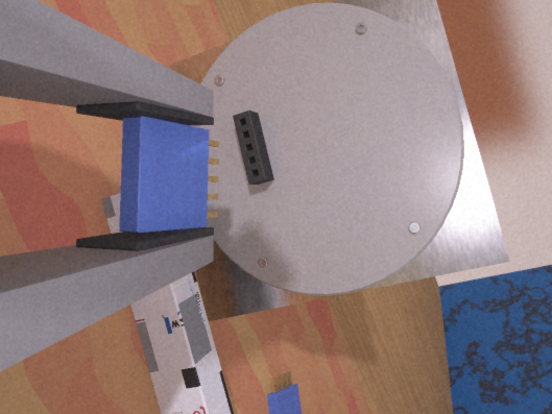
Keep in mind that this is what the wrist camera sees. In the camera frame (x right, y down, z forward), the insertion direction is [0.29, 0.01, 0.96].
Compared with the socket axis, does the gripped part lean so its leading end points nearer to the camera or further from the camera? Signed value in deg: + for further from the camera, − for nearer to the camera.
-8
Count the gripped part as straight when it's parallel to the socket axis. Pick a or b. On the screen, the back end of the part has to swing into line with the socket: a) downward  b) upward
a
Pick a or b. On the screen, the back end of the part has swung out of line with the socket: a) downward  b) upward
b
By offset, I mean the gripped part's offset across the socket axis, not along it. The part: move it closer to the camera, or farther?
Farther
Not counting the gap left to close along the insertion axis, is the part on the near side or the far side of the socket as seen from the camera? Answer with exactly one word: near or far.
near
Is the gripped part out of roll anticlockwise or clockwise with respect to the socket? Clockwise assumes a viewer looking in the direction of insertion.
Clockwise
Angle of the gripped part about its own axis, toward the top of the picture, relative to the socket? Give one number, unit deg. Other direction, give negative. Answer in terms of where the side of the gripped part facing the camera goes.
-15
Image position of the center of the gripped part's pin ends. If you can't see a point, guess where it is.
x=216, y=179
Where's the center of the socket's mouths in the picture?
x=248, y=147
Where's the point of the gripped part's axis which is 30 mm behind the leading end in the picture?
x=133, y=174
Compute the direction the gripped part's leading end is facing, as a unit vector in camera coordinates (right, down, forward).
[0.42, 0.04, 0.91]
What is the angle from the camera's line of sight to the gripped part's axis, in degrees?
38 degrees
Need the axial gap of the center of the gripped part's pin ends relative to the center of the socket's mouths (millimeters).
41.8 mm
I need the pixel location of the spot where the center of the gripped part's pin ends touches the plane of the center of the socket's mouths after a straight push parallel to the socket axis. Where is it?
x=274, y=179
